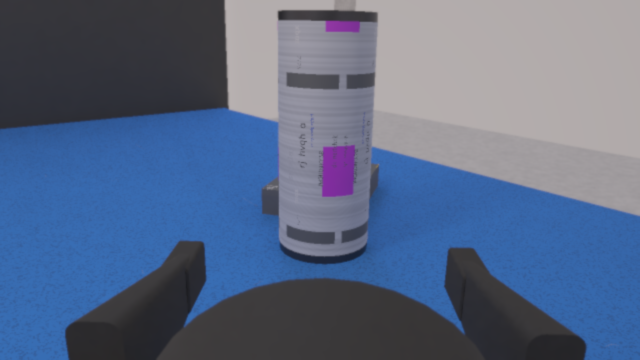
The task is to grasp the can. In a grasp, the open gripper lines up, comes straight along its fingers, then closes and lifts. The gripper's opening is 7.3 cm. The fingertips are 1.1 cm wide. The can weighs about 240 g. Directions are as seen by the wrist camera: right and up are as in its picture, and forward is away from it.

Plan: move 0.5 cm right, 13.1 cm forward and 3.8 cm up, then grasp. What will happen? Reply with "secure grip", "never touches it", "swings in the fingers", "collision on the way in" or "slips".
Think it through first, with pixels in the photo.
Open fingertips: [267, 157] and [395, 160]
Their height above the table: 5.4 cm
Way in: clear.
The fingers overlap it by 2.4 cm from their tips.
Width at the pads: 5.1 cm
Once gripped, the pads press on it about 5° from head-on.
Weight: about 240 g
Center of mass: [325, 136]
The pads can hold that.
Answer: secure grip
